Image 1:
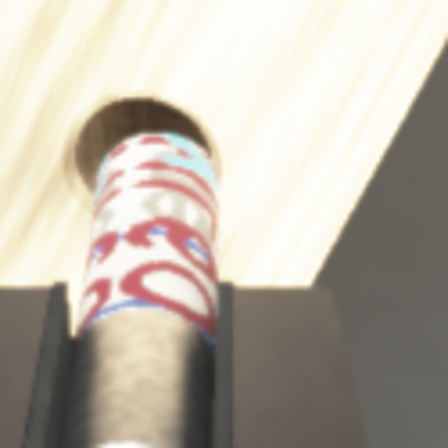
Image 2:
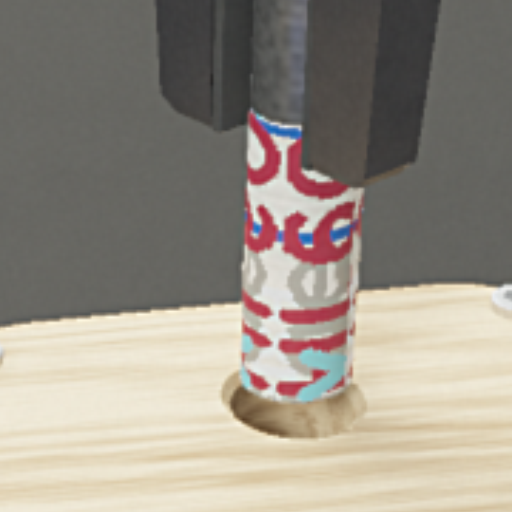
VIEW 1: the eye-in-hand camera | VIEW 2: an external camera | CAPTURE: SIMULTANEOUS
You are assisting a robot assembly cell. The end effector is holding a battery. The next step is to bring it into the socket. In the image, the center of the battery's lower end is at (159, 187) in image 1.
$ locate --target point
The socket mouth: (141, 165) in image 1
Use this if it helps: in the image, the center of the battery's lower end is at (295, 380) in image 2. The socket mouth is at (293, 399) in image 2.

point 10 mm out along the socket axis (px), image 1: (120, 223)
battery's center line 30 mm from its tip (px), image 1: (142, 390)
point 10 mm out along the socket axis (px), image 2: (307, 306)
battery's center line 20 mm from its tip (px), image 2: (305, 182)
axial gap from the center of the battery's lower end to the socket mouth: 0.7 mm
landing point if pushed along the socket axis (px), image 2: (294, 386)
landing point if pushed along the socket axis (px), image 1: (160, 183)
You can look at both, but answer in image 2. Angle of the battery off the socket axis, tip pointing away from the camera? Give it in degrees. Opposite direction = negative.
-5
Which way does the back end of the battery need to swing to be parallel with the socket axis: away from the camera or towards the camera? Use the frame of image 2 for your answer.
towards
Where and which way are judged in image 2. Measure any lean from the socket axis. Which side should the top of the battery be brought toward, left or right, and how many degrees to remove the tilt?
Right, 5°
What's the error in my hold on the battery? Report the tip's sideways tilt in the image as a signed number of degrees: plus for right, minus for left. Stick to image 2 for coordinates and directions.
5°
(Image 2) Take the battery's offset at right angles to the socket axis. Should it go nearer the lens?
Yes
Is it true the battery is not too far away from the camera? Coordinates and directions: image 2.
No
